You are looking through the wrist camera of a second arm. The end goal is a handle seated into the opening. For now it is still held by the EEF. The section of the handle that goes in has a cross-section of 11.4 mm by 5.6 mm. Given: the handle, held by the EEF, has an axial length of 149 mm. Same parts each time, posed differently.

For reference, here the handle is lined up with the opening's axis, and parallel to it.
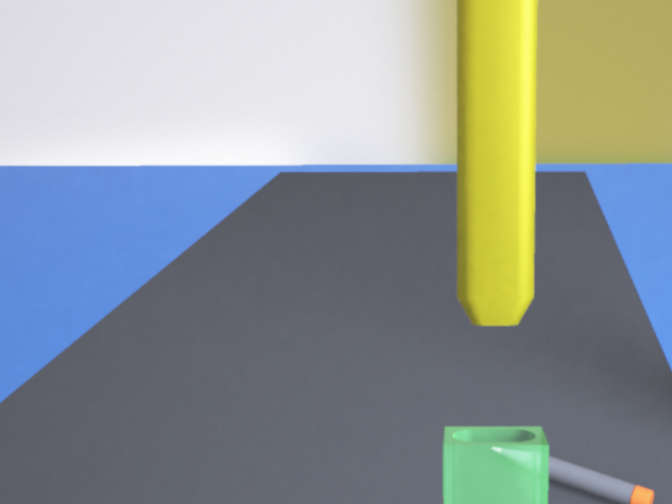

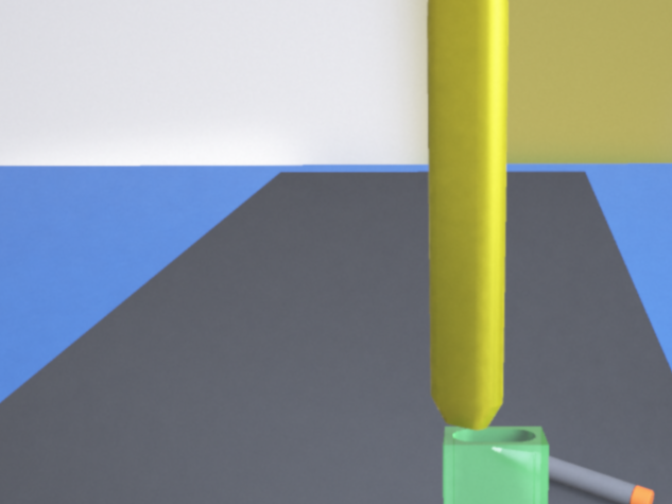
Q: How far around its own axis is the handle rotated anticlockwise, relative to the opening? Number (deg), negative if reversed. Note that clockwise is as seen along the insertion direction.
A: -31
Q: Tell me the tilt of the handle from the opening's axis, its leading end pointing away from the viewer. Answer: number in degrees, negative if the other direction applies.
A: 6
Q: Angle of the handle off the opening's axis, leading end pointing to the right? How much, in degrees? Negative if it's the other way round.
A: 0
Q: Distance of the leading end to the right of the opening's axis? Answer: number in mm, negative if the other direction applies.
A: -4.2
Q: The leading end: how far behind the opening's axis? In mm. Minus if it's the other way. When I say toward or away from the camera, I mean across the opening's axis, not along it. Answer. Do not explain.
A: -2.8
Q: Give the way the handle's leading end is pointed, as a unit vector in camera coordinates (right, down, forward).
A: [0.00, 0.98, 0.22]

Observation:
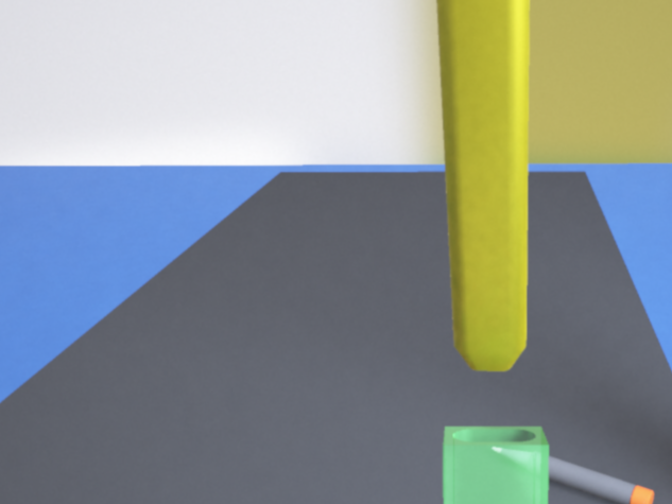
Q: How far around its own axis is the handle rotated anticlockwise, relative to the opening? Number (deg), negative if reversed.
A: -6
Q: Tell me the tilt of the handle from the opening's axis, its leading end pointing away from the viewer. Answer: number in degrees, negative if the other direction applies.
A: 22
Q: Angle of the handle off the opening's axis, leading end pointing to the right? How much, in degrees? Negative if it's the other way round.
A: 1
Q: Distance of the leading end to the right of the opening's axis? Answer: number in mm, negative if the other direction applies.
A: -0.7
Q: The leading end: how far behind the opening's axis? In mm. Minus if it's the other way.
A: 6.2
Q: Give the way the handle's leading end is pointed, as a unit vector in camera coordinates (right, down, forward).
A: [0.04, 0.88, 0.48]

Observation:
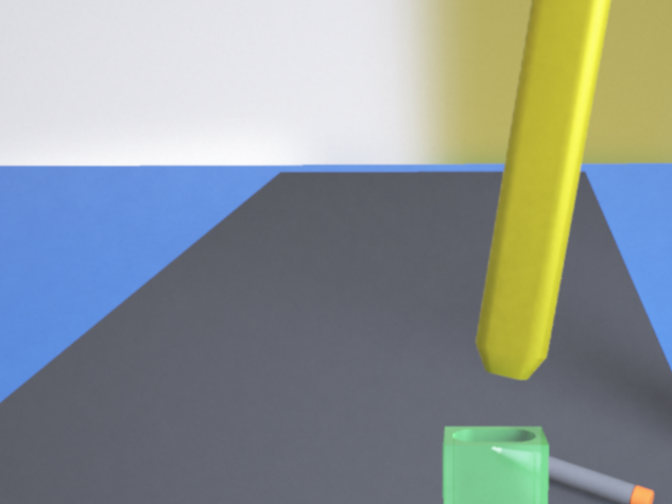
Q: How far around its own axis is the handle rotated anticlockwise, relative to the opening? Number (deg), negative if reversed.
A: -20
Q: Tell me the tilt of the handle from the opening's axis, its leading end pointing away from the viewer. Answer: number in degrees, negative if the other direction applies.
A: 1
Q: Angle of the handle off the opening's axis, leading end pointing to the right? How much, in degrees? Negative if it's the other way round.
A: -9
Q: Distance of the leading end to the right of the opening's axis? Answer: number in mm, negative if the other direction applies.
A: 1.8
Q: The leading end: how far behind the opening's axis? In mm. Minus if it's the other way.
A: 3.4
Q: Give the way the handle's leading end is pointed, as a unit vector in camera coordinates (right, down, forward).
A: [-0.16, 0.98, 0.15]

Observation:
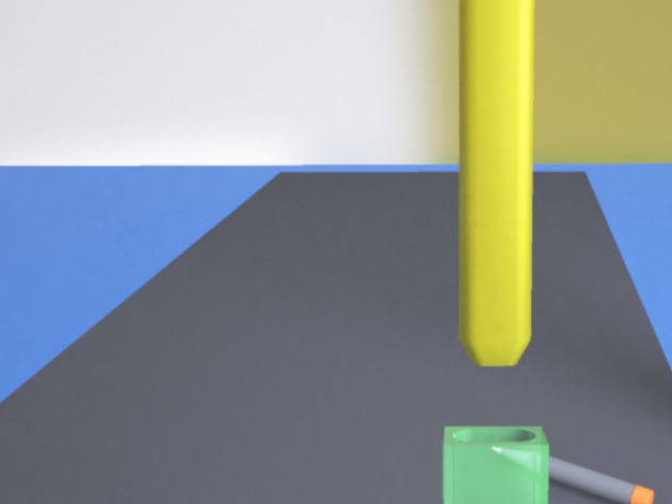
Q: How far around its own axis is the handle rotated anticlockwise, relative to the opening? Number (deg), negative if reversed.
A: 2
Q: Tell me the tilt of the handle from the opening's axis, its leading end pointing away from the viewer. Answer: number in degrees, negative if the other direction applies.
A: 0
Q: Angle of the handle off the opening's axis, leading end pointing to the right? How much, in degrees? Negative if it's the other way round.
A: 0
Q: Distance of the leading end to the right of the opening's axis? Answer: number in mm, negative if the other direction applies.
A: 0.0
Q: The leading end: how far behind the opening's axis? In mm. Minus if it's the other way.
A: 6.6
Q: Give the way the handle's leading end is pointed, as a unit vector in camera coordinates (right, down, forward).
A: [0.00, 0.99, 0.12]

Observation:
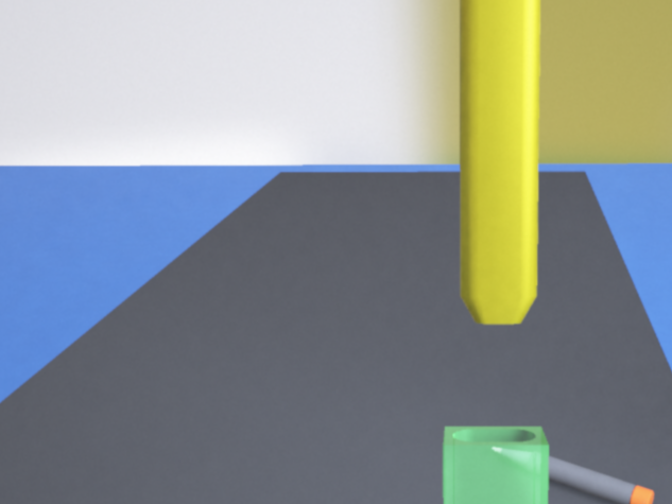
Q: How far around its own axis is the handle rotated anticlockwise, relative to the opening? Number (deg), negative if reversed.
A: 0
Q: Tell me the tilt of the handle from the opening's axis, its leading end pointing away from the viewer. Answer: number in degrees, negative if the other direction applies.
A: 0
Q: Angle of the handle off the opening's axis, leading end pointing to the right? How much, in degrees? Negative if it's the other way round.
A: 0
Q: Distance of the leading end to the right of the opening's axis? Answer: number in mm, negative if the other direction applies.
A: 0.5
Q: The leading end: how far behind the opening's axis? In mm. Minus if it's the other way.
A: 0.0
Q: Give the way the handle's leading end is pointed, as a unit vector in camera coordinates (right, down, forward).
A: [0.00, 0.99, 0.12]

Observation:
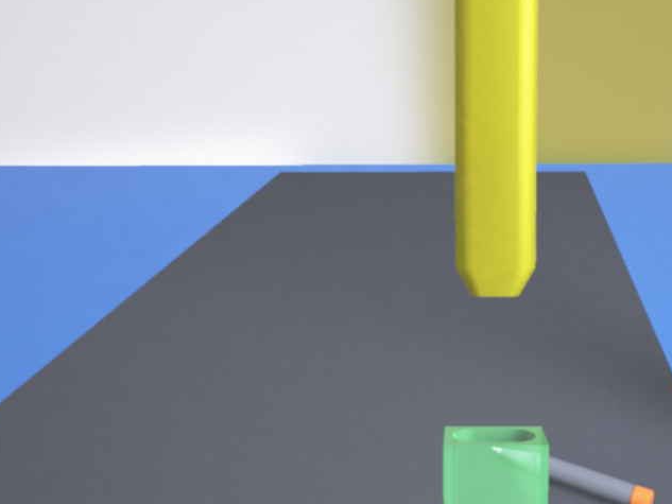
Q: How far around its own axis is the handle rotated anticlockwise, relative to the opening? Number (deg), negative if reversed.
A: -4
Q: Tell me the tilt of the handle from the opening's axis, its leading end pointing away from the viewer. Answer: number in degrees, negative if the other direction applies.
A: 0
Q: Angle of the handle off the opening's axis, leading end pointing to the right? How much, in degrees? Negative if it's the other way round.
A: 0
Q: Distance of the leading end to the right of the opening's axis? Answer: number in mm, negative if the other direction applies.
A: 0.0
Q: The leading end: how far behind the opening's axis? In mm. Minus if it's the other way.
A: -3.3
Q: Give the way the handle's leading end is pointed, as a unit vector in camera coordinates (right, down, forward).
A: [0.00, 0.99, 0.12]

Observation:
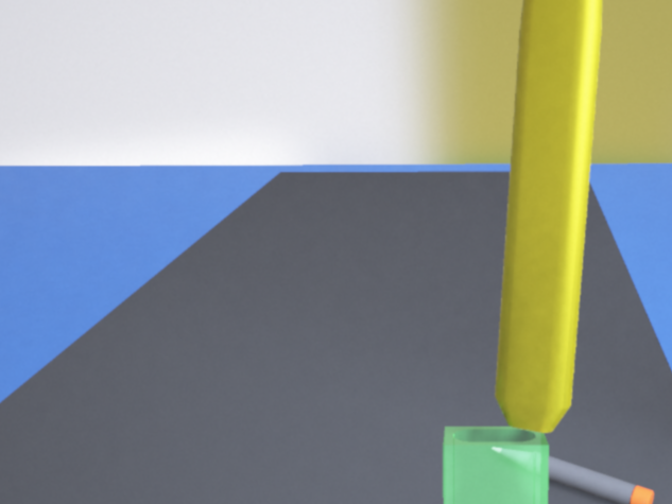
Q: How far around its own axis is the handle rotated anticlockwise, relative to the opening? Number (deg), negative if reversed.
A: -26
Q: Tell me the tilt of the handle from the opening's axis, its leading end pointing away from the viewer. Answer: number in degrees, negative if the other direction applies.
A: 0
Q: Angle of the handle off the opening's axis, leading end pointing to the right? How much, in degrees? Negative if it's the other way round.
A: -3
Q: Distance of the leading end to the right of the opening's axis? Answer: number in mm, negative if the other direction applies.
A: 5.3
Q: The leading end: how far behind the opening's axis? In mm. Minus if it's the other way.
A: -3.2
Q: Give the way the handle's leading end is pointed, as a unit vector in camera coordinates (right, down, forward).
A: [-0.06, 0.99, 0.12]
